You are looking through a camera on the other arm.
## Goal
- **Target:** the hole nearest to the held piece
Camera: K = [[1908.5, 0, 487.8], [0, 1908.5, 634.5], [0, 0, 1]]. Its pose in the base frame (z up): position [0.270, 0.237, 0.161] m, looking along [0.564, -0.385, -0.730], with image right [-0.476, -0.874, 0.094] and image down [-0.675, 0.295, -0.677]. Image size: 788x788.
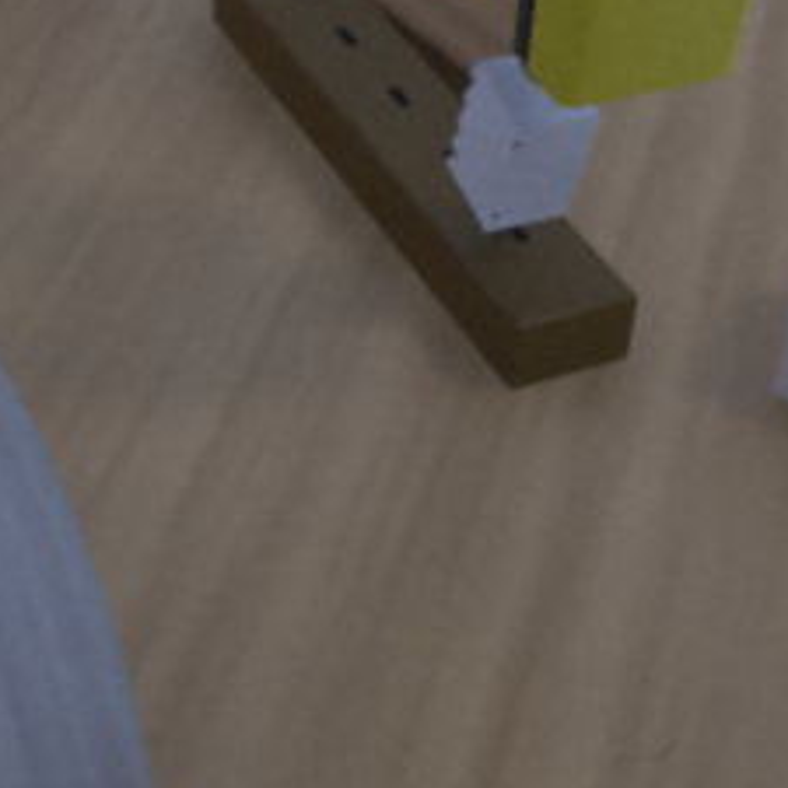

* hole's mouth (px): [515, 229]
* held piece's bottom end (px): [494, 231]
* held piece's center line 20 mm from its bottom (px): [528, 122]
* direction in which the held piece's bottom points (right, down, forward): [-0.21, 0.50, 0.84]

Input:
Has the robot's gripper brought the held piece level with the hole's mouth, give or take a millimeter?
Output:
yes
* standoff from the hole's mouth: 0 mm
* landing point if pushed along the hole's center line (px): [493, 234]
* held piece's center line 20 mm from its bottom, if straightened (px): [509, 99]

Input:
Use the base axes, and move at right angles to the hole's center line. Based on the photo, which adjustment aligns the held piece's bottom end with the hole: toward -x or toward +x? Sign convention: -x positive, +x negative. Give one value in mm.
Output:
0

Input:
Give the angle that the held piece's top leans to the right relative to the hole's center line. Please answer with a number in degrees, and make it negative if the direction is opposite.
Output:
8

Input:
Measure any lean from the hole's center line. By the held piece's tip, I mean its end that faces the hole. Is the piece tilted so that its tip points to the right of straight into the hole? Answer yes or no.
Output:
no

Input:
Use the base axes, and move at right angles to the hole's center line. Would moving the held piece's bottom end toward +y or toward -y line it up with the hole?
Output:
-y

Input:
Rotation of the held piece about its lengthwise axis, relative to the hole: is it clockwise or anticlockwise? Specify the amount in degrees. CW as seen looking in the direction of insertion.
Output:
Can't tell exactly from this view: somewhere between 7° clockwise and 33° anticlockwise. A closer look or another angle would help.

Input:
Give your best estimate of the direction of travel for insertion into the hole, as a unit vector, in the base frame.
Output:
[0.00, 0.00, -1.00]

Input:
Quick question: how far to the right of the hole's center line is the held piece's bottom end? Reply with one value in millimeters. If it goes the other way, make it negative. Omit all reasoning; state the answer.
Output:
-3

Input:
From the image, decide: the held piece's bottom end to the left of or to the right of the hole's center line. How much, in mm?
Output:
left, 3 mm

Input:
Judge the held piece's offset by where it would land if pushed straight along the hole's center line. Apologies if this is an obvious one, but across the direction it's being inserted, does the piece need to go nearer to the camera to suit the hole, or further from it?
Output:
further

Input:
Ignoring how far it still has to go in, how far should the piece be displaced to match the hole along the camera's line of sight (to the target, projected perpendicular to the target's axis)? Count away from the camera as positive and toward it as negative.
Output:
+2 mm

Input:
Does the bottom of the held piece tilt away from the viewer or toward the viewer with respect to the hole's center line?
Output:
away

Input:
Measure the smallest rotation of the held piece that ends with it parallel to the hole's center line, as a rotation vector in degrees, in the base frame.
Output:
[0, 14, 0]
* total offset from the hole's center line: 3 mm
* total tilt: 14°
